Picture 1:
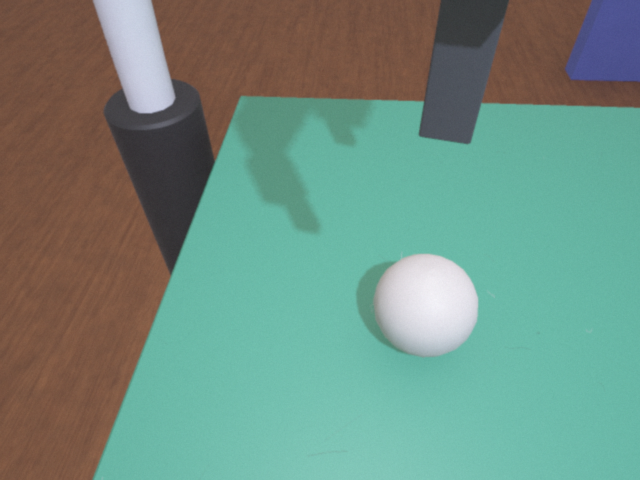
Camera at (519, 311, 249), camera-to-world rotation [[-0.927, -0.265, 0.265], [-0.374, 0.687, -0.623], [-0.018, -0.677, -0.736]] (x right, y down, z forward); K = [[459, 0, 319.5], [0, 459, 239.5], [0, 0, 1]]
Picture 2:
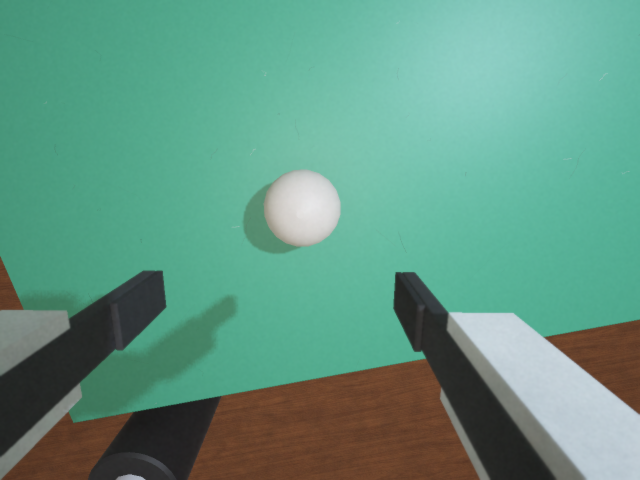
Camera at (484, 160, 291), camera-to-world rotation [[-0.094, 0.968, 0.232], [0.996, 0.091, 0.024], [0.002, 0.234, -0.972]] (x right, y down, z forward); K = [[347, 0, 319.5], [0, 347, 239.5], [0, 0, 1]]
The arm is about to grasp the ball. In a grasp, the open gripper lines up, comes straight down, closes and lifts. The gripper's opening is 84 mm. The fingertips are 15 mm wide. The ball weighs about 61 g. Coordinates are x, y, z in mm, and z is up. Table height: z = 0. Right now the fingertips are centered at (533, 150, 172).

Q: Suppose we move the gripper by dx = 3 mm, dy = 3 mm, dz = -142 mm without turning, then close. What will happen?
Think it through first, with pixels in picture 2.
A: Open fingertips: (248, 224) and (358, 225)
Their height above the table: 30 mm
Way in: clear.
The fingers overlap it by 27 mm from their tips.
Width at the pads: 56 mm
Once gripped, the pads press on it about 20° from head-on.
Weight: about 61 g
Center of mass: (302, 208), 13 mm horizontally from the middle of where it's gripped
The pads can hold that.
Answer: It's held firmly, and lifts cleanly.
